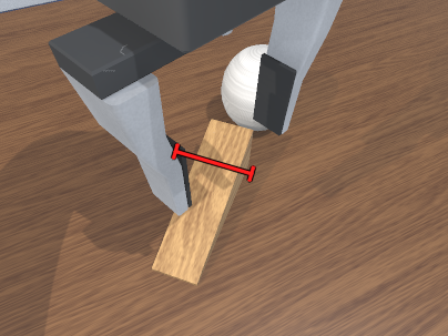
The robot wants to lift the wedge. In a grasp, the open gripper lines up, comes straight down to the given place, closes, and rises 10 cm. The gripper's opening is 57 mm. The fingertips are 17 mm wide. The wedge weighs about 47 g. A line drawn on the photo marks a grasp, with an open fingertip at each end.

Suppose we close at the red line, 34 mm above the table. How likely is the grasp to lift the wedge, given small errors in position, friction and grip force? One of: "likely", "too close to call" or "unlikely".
unlikely
